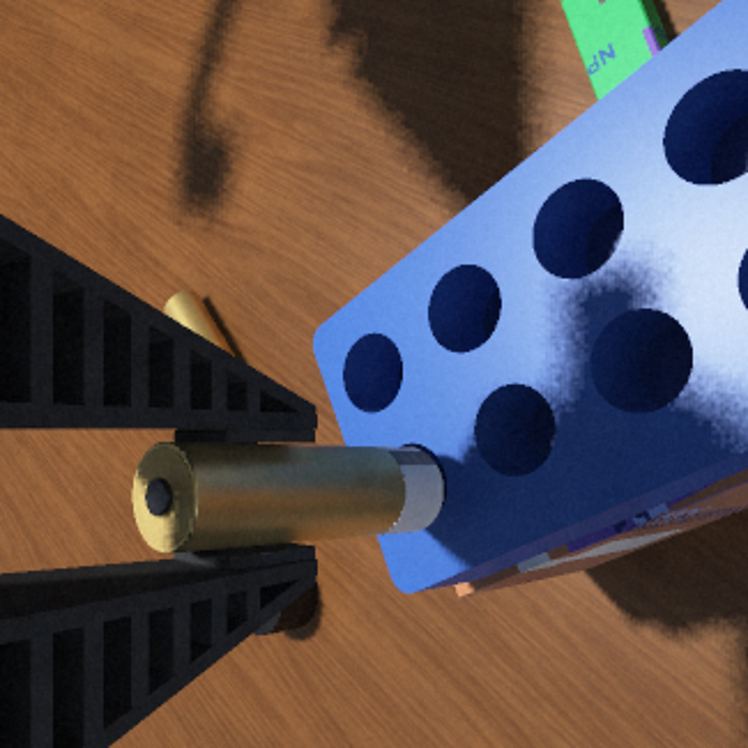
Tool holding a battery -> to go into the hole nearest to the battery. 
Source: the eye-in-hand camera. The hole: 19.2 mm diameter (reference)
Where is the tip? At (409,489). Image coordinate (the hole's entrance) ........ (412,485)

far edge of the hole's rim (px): (381,487)
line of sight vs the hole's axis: 39°
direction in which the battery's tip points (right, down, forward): [0.72, 0.02, 0.70]
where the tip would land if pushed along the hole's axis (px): (433,488)
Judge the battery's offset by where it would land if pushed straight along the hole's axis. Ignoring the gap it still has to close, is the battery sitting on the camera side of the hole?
Yes
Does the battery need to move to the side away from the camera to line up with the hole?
Yes
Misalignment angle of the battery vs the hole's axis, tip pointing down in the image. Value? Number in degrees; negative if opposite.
1
